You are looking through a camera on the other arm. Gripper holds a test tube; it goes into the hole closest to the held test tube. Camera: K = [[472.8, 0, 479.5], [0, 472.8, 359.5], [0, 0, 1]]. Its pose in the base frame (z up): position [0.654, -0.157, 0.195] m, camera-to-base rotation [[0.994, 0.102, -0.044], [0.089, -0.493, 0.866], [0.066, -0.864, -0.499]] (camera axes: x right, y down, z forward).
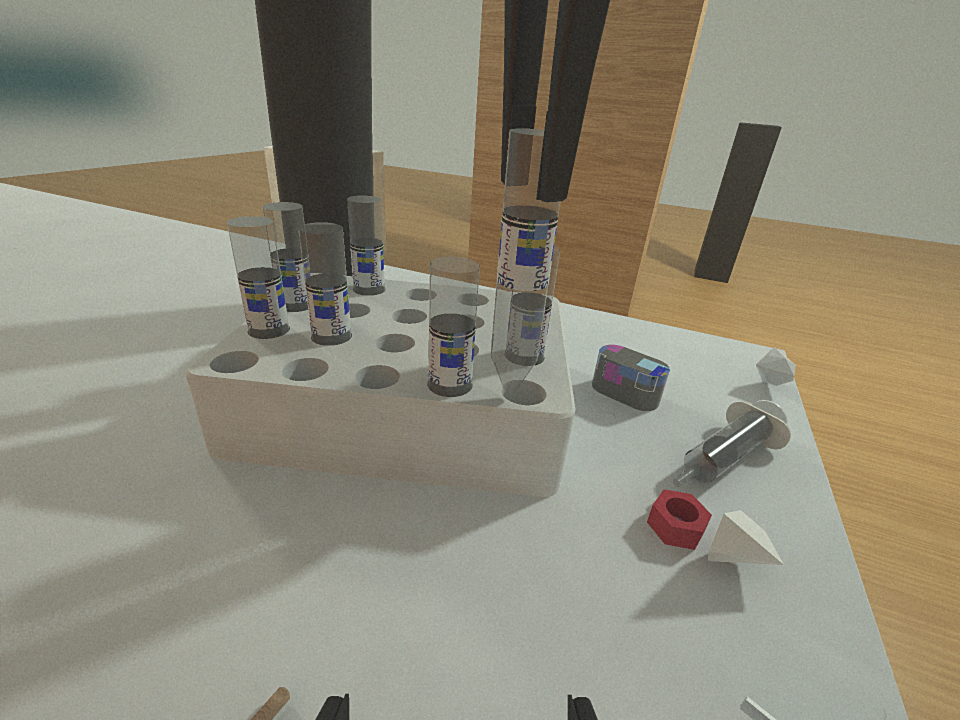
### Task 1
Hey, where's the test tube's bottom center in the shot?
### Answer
[510, 390]

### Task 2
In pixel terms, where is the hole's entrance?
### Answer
[523, 392]

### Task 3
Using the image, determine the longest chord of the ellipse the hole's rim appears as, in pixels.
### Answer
46 px

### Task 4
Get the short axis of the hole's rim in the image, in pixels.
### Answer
25 px

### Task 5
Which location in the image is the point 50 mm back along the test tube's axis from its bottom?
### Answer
[520, 302]

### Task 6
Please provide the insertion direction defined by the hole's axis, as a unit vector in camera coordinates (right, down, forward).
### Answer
[-0.07, 0.86, 0.50]

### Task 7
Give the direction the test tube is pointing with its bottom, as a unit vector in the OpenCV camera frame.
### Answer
[-0.06, 0.85, 0.52]

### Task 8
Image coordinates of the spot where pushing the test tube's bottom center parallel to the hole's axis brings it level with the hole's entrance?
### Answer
[509, 397]

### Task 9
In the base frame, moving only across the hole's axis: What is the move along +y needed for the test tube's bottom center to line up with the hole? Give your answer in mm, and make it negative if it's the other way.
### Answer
+7

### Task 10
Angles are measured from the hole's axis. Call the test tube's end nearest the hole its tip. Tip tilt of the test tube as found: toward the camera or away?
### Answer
As found, the tip is tilted 1.6° away from the camera.

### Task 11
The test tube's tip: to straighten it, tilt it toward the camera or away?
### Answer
Toward, by 1.6°.

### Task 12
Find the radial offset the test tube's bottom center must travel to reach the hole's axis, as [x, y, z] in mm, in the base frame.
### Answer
[7.6, 7.0, 0.0]

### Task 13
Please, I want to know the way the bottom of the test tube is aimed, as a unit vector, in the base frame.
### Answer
[0.00, 0.03, -1.00]

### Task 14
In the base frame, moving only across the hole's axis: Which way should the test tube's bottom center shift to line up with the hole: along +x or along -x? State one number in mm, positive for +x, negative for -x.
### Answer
+8

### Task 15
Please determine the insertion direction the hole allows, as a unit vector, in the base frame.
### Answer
[0.00, 0.00, -1.00]

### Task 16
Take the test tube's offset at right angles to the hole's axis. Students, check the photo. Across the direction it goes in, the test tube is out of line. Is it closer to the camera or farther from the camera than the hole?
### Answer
Closer

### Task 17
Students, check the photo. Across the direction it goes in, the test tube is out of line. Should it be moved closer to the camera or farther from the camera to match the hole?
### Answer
Farther

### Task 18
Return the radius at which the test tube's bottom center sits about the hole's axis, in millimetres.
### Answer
10 mm
